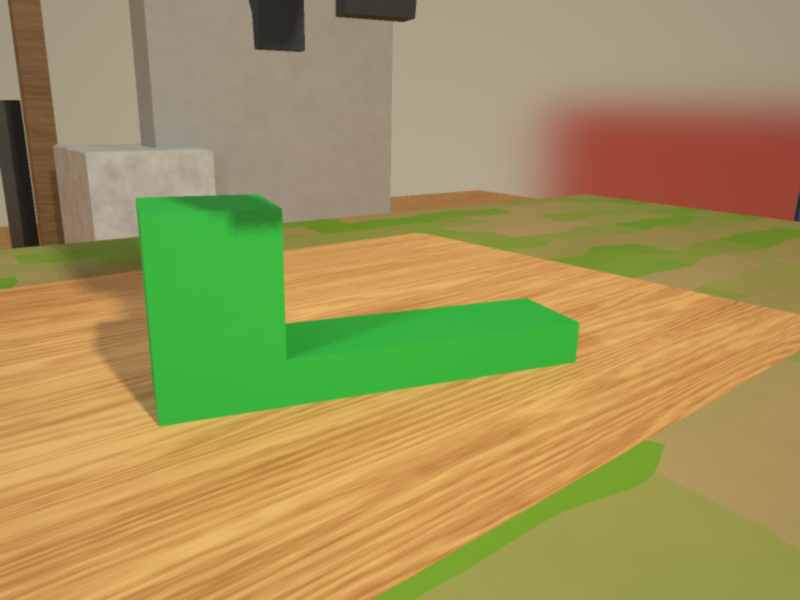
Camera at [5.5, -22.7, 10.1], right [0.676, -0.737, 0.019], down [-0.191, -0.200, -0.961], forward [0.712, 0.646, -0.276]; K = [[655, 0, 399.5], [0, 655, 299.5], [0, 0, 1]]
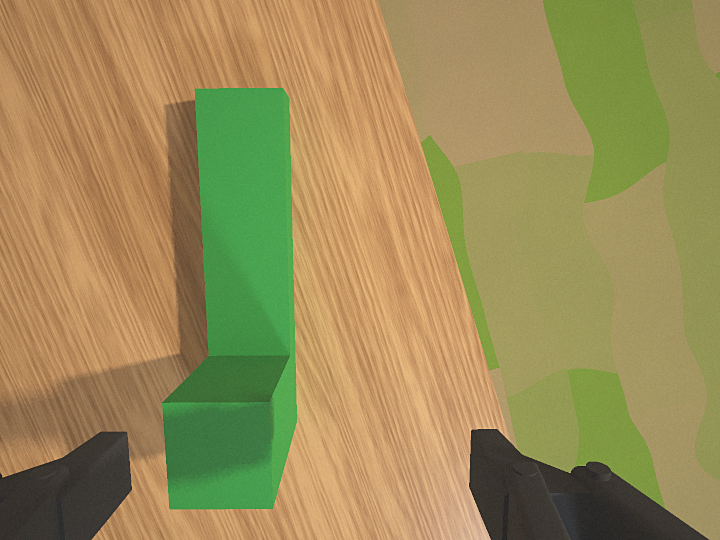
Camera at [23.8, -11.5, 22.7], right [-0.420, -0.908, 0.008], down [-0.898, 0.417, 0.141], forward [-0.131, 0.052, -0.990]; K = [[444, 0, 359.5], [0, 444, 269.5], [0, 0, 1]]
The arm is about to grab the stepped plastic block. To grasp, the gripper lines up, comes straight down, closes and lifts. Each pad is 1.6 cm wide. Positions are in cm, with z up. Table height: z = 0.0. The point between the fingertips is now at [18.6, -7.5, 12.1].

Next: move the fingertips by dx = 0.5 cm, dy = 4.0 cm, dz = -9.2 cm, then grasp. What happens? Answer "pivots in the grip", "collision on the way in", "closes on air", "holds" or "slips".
holds

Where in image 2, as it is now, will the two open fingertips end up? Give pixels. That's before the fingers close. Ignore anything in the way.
[147, 373] and [335, 372]
